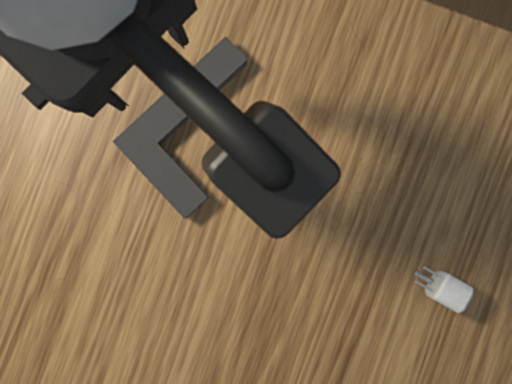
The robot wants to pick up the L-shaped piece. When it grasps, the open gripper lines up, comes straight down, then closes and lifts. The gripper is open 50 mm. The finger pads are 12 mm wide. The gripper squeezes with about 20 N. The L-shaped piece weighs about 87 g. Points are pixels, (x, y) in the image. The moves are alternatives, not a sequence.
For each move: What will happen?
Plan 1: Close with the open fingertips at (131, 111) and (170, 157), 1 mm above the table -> A finger hits the L-shaped piece on the way in.
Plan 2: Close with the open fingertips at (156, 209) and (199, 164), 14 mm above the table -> It's held firmly, and lifts cleanly.
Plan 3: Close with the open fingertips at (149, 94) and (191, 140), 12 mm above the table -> It's held firmly, and lifts cleanly.
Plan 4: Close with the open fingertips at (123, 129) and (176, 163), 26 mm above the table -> The fingers miss it, and close on air.
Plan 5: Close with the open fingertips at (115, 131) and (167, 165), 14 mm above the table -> A finger hits the L-shaped piece on the way in.
